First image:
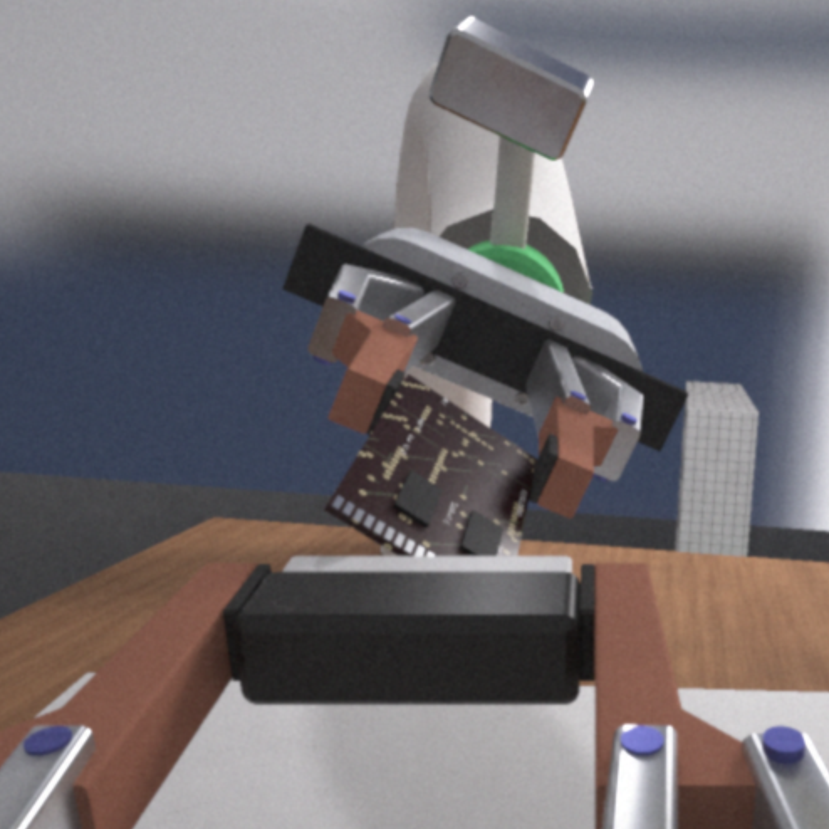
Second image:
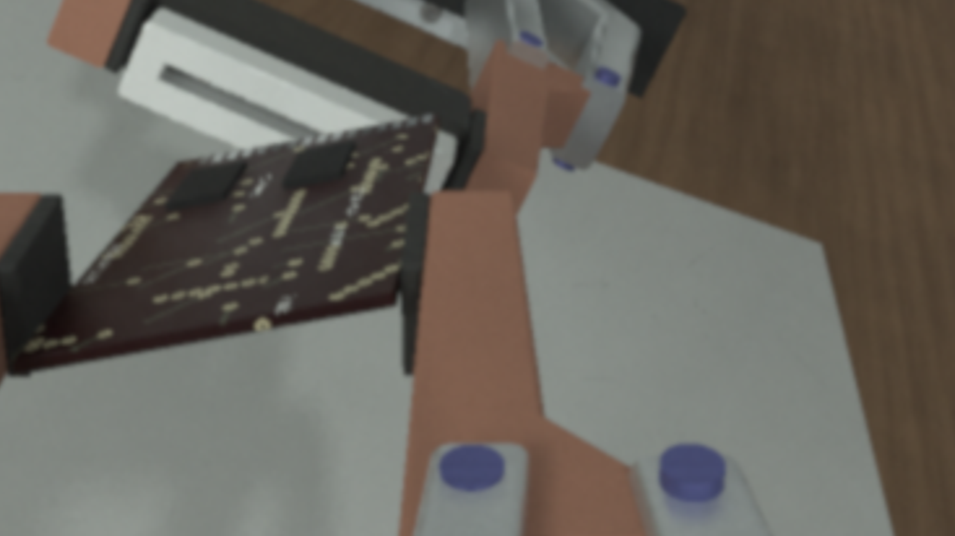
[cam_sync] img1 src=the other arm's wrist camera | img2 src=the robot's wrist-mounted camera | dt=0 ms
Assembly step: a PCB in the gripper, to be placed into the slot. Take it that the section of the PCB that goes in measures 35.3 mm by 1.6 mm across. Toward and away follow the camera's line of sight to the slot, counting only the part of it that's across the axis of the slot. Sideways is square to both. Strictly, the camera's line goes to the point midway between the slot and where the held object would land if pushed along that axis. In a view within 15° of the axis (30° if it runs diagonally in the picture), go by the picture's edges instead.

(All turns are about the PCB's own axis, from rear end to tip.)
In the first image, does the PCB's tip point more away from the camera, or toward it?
toward

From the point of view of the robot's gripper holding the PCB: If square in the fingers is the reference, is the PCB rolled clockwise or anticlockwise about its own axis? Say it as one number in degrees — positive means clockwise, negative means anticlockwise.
-11
